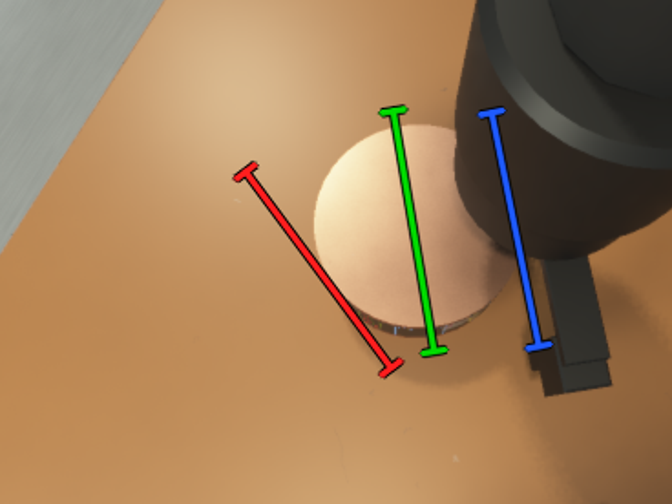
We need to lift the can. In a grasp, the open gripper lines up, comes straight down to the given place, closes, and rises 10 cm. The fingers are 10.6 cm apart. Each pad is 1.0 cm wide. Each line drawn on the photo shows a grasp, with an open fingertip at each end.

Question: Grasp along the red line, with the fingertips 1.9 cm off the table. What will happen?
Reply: A finger catches its edge, and pushes it aside.
